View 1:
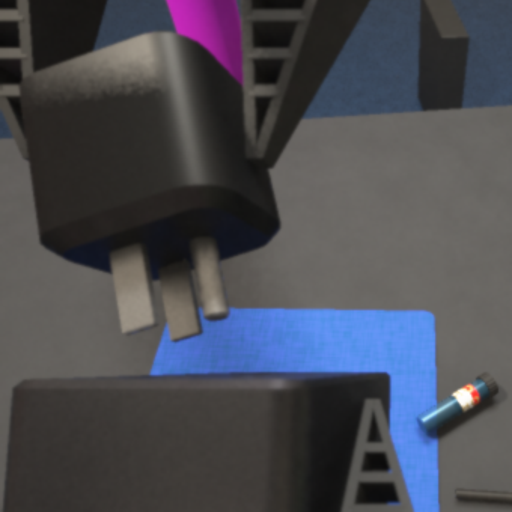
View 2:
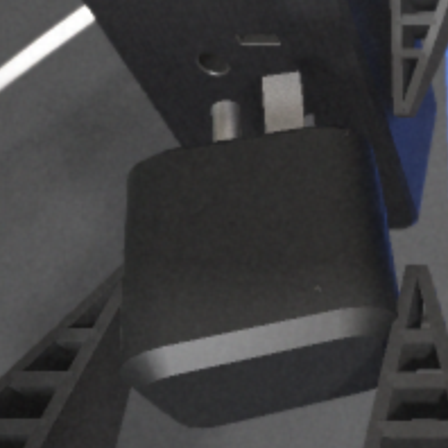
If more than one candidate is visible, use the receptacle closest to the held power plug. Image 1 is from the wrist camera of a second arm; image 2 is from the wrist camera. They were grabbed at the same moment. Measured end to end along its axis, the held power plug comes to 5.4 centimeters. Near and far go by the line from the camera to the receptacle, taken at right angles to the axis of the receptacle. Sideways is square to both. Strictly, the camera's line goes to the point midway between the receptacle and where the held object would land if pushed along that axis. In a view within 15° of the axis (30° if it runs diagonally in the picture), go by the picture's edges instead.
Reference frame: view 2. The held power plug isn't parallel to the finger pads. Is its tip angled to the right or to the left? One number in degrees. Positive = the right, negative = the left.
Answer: -16

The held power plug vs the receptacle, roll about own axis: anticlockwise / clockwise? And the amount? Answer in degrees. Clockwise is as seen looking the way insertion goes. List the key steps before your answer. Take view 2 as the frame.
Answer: Across its tip, its midline runs from [212, 108] to [306, 94]
Matched to the receptacle, that would run from [214, 111] to [305, 92]
So it's rolled about 6° clockwise
Answer: Clockwise, 6 deg

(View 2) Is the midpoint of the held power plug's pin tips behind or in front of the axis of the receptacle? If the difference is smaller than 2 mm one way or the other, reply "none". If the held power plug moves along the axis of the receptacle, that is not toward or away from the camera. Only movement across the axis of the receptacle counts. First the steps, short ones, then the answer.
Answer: View 2: tip at [260, 101], receptacle at [242, 64]
View 1: tip at [189, 327], receptacle at [218, 376]
Let g be the gap along the axis, d the offset away from view 2's camera, and s the offset to the right in view 2
s ≈ 5.1 mm
In view 2 it looks 5.4 mm out along the axis: 0.77 g + 0.64 d - 0.01 s = 5.4
In view 1 it looks -5.3 mm across the axis (right is positive): 0.85 d - 0.53 s = -5.3
Solving: g = 9.6 mm, d = -3.1 mm
Answer: In front

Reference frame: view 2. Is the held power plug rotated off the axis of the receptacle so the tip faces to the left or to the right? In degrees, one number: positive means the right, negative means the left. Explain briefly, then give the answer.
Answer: Tip at [260, 101]
50 mm back along its center line: [277, 359]
If it were straight, that would be at [168, 360]
The difference has a component of 102.8 px to the right
At about 7.21 px/mm, that's 102.8 / 7.21 = 14.3 mm
Its rear end leans asin(14.3 / 50) = 17° that way, so its tip points to the left
Answer: -17
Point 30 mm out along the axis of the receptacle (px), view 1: [225, 224]
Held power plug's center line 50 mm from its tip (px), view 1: [148, 104]
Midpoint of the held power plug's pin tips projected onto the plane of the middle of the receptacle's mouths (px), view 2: [273, 64]
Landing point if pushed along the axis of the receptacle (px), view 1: [187, 376]
